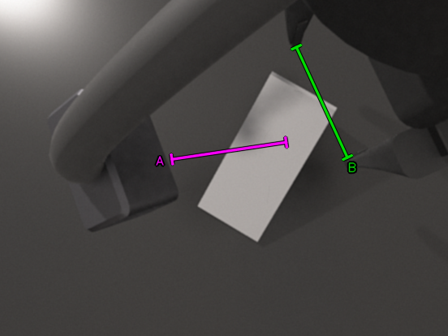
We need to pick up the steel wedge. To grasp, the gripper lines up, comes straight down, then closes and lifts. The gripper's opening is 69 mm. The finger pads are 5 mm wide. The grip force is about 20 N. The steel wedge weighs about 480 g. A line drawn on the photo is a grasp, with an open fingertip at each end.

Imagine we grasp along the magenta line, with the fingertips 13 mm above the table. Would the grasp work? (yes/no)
no
